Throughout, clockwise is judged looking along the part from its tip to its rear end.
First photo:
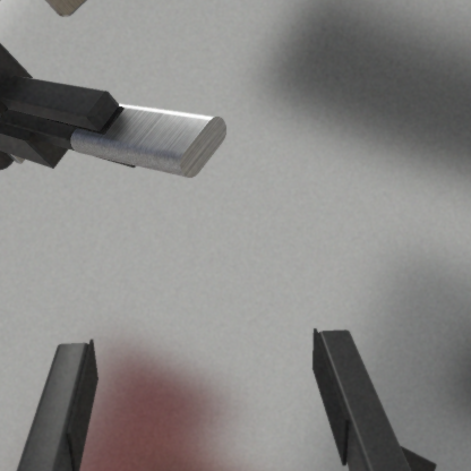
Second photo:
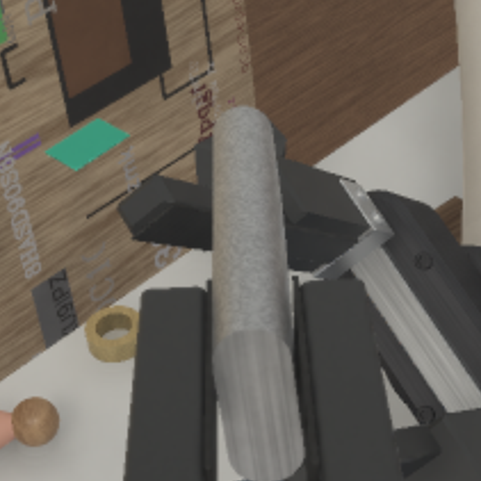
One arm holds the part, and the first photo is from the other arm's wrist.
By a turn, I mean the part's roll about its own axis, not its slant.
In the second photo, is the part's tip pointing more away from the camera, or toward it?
Away
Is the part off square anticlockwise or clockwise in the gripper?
Clockwise
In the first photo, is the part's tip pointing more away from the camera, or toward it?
Toward
